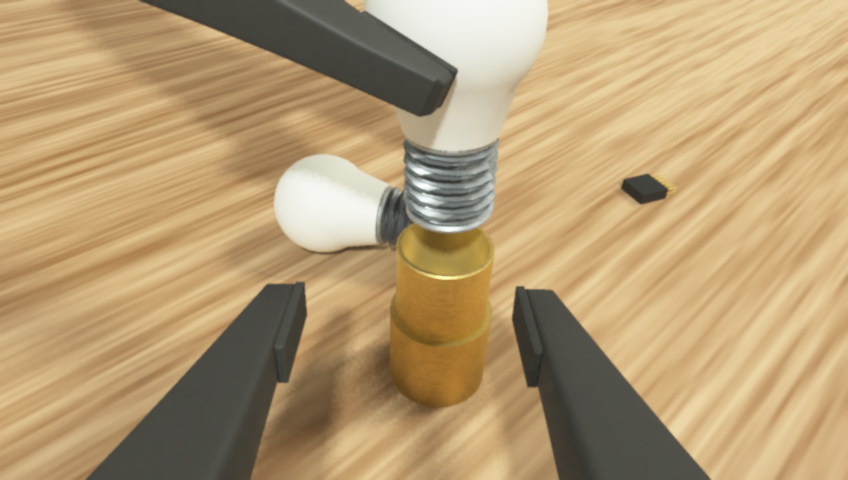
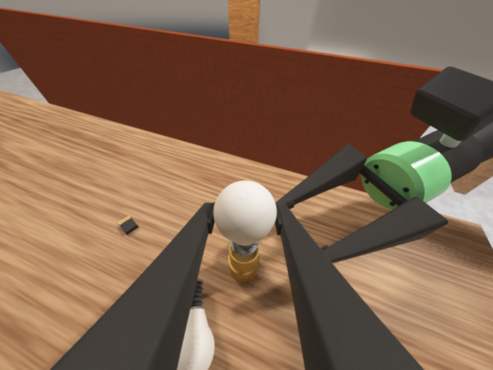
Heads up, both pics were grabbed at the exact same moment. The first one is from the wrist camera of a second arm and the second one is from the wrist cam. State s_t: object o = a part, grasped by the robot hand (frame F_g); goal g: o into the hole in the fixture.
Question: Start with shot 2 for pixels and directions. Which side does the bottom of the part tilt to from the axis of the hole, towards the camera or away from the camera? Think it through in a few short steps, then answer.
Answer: Bottom at (244, 242)
50 mm back along its center line: (245, 214)
If it were straight, that would be at (245, 212)
The difference has a component of 2.4 px towards the camera
At about 1.21 px/mm, that's 2.4 / 1.21 = 2.0 mm
Its rear end leans asin(2.0 / 50) = 2° that way, so its bottom points away from the camera
Answer: away
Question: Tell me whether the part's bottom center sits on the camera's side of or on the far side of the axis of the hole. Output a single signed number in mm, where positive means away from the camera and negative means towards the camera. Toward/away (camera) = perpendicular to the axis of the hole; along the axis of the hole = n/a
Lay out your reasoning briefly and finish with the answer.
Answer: Shot 2: bottom at (244, 242), hole at (244, 248)
Shot 1: bottom at (448, 209), hole at (445, 245)
Let g be the gap along the axis, d the offset away from shot 2's camera, and s the offset to the right in shot 2
s ≈ 0.0 mm
In shot 2 it looks 5.2 mm out along the axis: 0.38 g + 0.92 d = 5.2
In shot 1 it looks 10.4 mm out along the axis: 0.78 g - 0.23 d - 0.58 s = 10.4
Solving: g = 13.4 mm, d = 0.1 mm
Answer: +0.1
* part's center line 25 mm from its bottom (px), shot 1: (451, 130)
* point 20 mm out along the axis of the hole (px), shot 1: (449, 189)
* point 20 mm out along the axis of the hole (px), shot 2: (244, 239)
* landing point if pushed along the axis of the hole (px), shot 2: (244, 248)
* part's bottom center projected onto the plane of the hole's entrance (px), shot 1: (446, 245)
